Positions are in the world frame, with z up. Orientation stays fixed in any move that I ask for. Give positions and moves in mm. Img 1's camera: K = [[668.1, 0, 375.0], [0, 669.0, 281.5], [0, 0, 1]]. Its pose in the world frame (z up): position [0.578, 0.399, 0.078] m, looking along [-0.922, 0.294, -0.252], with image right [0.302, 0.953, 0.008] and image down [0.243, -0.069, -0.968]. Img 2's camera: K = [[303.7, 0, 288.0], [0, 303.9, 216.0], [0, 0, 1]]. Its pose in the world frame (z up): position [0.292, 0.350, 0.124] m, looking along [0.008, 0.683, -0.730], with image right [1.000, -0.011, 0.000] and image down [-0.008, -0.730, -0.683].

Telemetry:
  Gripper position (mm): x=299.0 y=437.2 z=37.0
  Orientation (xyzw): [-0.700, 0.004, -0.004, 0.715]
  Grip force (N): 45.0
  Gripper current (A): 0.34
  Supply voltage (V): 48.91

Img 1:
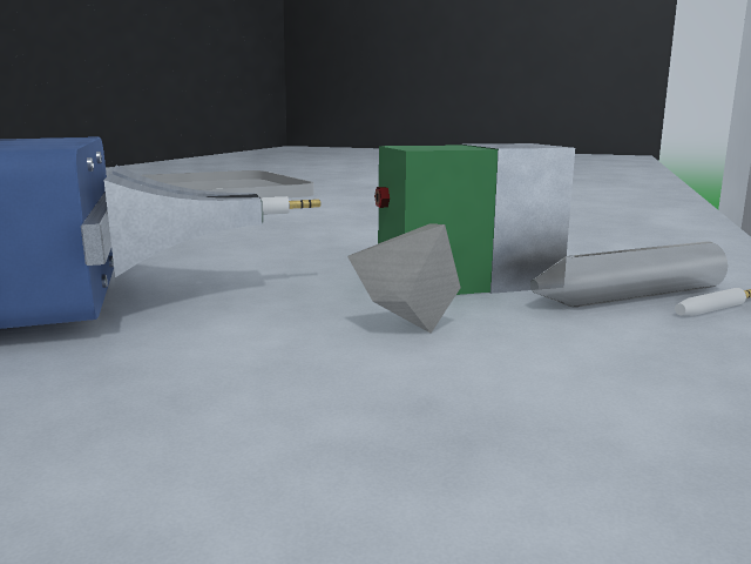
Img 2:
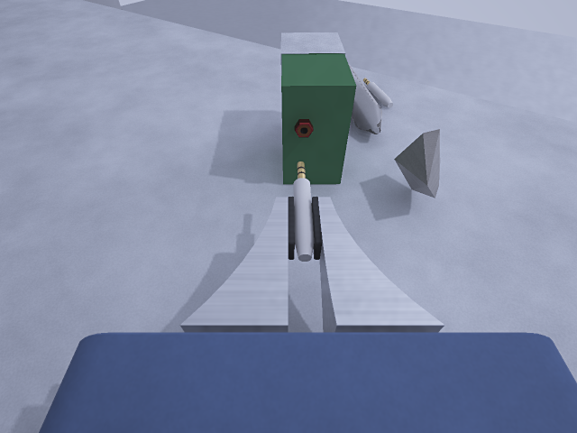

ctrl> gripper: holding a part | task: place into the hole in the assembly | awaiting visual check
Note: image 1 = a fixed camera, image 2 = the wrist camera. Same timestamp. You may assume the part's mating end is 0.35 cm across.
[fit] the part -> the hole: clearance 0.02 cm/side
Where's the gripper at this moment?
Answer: x=299.0 y=437.2 z=37.0
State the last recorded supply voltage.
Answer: 48.91 V
